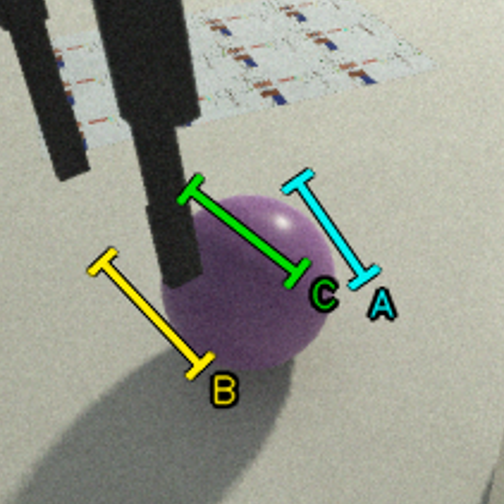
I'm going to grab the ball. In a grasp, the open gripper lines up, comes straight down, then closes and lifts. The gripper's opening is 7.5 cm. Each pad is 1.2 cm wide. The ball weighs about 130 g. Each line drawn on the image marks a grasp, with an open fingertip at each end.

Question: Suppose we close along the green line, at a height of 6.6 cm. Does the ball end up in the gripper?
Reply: No
